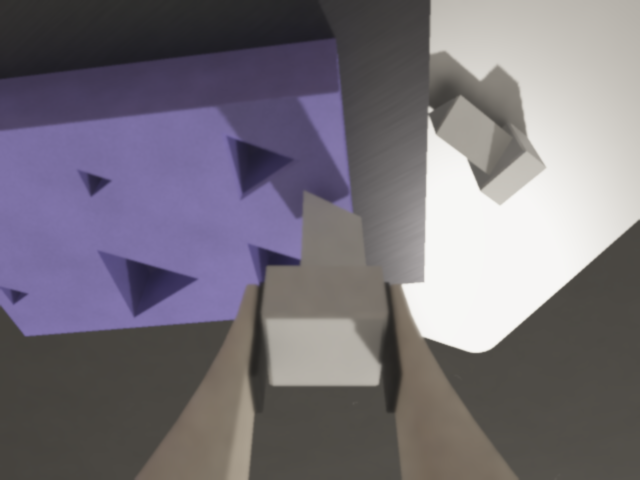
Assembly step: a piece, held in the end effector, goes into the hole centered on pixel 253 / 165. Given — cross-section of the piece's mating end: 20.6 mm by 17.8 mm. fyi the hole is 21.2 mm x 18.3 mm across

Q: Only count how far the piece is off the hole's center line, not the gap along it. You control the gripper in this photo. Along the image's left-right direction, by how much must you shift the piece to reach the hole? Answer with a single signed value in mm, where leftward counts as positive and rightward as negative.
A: +22.5 mm
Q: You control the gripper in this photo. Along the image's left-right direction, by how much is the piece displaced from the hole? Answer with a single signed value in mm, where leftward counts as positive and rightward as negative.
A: -22.5 mm
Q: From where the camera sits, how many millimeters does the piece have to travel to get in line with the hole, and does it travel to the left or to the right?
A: 22.5 mm, to the left
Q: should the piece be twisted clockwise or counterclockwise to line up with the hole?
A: counterclockwise
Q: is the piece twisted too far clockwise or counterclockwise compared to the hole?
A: clockwise
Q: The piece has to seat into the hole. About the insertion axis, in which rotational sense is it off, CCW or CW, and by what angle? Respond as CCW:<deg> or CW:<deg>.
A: CW:6.9
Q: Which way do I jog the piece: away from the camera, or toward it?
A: toward
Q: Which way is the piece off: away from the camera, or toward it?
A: away
